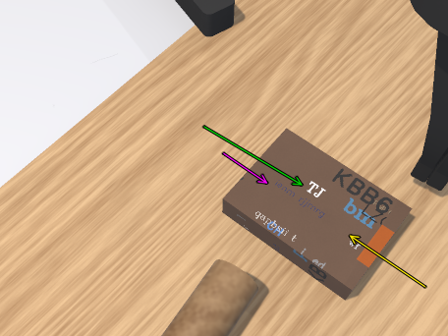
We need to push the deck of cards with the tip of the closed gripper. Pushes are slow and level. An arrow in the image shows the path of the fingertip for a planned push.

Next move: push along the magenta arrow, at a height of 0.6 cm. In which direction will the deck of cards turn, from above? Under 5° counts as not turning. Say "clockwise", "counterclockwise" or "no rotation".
no rotation
